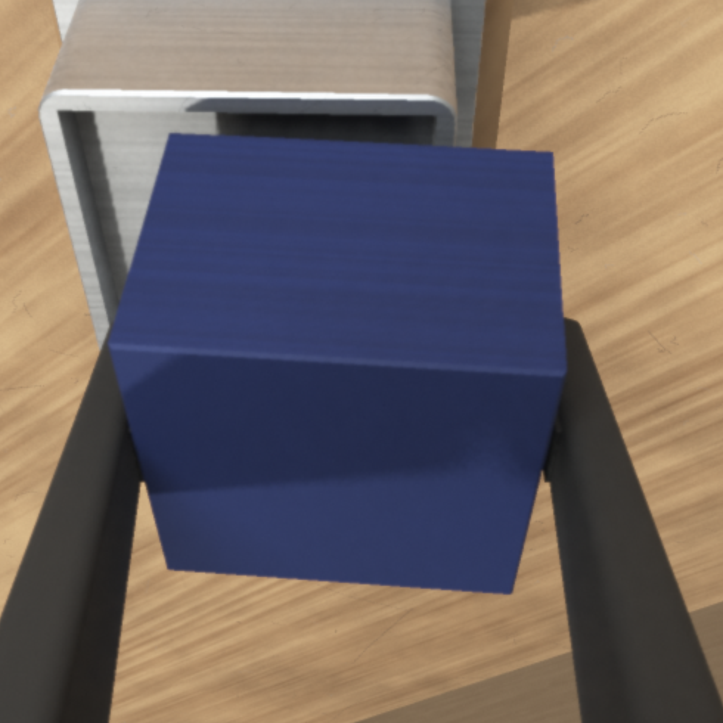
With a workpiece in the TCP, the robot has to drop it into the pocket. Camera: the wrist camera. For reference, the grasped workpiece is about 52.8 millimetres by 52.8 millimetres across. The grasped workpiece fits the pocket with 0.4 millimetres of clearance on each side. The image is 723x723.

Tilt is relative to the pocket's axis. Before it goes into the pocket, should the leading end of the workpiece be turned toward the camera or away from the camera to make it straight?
away
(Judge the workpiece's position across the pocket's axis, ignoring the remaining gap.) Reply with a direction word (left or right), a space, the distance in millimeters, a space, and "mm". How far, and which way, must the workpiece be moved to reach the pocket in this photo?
left 15.9 mm
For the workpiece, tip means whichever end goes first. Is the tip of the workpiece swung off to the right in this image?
Yes.
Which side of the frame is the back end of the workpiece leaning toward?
Left
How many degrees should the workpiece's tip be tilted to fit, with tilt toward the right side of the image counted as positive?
-2°
